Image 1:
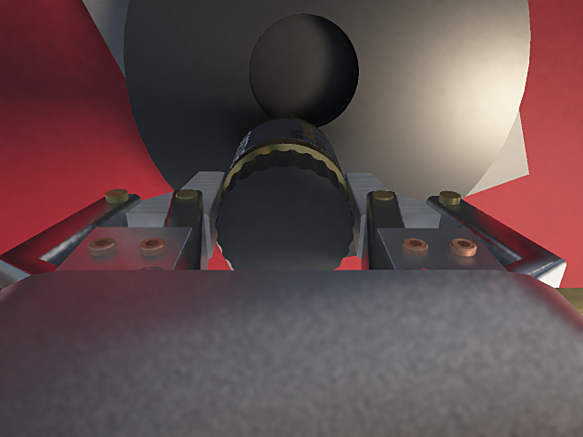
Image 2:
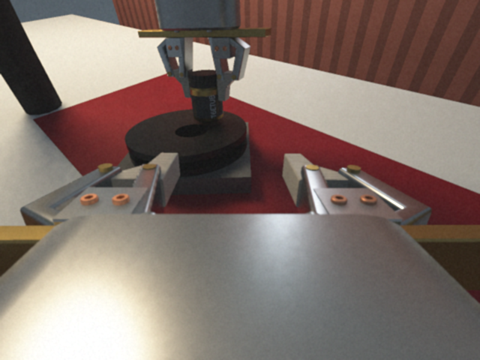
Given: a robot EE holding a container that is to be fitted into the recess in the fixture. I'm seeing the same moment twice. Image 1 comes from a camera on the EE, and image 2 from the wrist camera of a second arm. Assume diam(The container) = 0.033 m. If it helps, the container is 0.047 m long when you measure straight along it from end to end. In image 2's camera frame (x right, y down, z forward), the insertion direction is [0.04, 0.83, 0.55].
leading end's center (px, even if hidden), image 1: [285, 165]
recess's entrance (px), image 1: [304, 75]
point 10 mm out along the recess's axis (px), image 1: [305, 78]
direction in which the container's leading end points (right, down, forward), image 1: [-0.03, -0.42, 0.91]
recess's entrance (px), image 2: [191, 130]
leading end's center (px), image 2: [208, 117]
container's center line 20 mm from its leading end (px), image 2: [206, 99]
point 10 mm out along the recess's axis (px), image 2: [190, 121]
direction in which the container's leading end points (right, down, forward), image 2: [0.04, 0.83, 0.55]
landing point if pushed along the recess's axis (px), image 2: [209, 121]
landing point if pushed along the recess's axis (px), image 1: [285, 161]

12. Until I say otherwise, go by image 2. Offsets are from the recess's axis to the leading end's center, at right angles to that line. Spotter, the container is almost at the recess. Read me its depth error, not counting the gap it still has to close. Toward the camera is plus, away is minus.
-20 mm

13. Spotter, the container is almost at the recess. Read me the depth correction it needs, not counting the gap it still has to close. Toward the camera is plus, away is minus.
+20 mm

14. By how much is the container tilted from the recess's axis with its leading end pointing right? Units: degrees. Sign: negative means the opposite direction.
0

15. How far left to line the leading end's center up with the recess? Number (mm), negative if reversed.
20
